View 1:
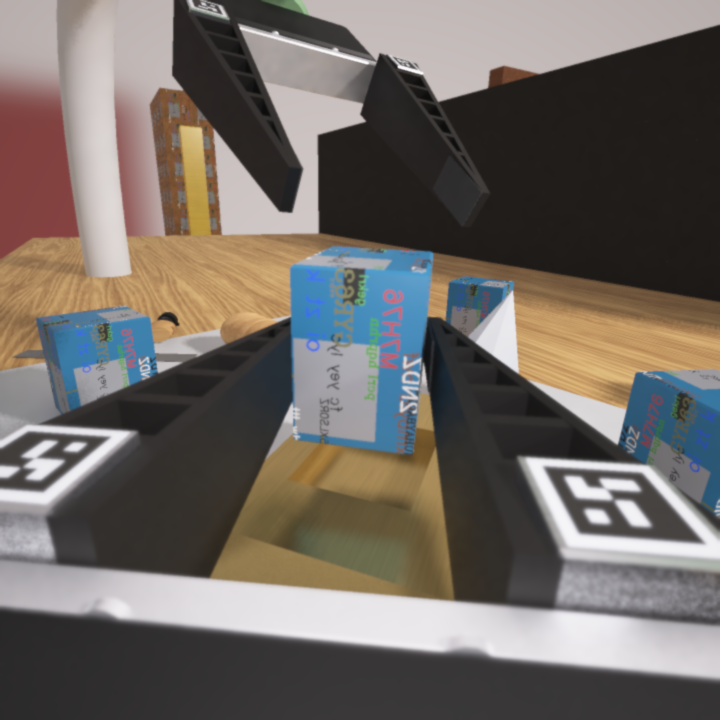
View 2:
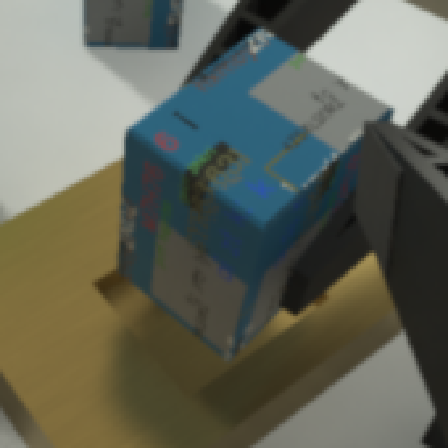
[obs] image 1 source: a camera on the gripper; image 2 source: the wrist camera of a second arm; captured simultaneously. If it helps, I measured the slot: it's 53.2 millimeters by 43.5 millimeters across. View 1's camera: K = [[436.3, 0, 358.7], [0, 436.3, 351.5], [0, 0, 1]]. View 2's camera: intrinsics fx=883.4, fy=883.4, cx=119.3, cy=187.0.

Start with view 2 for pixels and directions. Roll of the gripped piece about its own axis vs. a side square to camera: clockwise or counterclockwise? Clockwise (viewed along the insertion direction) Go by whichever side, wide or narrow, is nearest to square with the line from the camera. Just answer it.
clockwise
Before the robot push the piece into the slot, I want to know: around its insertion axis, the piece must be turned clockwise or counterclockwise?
Clockwise
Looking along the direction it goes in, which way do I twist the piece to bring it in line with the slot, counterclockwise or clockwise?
Twist it 10° clockwise.
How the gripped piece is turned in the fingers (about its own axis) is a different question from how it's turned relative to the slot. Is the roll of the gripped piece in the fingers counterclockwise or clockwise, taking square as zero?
clockwise
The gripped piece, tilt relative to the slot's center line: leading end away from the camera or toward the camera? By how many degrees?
toward, 1°
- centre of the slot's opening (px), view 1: x=371, y=453
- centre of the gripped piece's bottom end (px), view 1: x=364, y=413
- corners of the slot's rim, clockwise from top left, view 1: x=345, y=413, x=441, y=432, x=410, y=511, x=287, y=479
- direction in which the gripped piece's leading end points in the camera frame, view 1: [-0.03, 0.94, 0.34]
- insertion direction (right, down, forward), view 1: [-0.02, 0.94, 0.33]
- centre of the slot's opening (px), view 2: x=211, y=290
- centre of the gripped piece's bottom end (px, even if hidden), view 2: x=229, y=262
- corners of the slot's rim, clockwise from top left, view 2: x=91, y=283, x=231, y=198, x=330, y=297, x=187, y=398
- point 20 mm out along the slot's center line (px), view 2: x=219, y=251
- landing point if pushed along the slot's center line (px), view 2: x=221, y=294
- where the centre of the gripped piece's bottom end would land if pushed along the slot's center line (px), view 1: x=363, y=454
